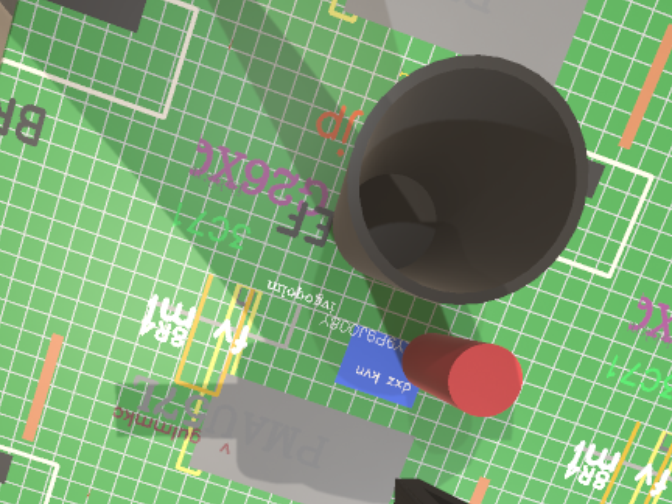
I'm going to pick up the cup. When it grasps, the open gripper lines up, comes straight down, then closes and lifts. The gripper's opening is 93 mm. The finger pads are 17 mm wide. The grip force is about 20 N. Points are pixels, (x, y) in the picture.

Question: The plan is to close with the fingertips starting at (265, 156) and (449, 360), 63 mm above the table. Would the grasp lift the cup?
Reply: No
